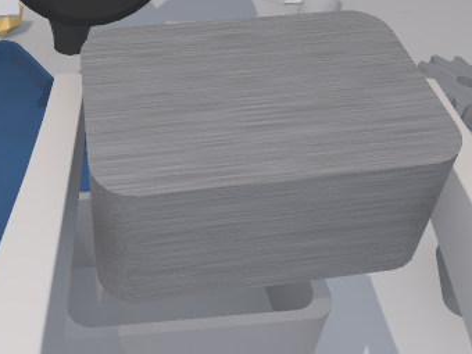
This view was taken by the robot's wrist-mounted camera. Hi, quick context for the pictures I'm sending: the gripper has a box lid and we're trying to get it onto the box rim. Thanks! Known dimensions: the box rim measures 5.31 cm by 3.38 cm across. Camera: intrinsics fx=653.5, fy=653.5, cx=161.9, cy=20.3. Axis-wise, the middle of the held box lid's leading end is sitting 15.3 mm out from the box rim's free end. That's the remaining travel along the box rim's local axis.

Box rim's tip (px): x=183, y=250
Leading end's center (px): x=242, y=195
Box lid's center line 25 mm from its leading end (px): x=256, y=100
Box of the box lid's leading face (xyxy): [86, 111, 429, 309]
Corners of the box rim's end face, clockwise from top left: x=46, y=193, x=282, y=183, x=340, y=316, x=49, y=342
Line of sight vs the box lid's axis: 38°
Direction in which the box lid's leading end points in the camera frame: [-0.02, 0.79, 0.61]
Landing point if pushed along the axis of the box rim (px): x=229, y=250
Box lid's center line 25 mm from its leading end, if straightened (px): x=267, y=89
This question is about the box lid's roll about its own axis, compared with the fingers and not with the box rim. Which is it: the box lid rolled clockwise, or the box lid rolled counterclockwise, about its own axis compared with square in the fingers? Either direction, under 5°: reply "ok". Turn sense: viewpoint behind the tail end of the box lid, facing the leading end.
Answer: Counterclockwise
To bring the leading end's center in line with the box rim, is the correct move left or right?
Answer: Left
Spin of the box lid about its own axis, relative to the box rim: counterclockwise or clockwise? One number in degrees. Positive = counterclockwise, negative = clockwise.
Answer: -1
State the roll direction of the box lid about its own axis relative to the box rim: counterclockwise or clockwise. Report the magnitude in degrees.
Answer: Clockwise, 1°
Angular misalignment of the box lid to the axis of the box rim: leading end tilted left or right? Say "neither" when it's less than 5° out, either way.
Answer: neither
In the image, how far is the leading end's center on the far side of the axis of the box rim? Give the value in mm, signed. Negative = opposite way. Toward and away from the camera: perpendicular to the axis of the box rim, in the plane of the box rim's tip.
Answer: +3
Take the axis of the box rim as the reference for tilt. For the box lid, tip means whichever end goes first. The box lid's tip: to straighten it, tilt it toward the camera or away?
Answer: Toward, by 8°.
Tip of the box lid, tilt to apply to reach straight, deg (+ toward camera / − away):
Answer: 8°
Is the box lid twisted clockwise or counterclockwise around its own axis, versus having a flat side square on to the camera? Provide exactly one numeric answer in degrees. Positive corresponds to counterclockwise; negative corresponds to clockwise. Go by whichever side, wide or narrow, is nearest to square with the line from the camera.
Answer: +21
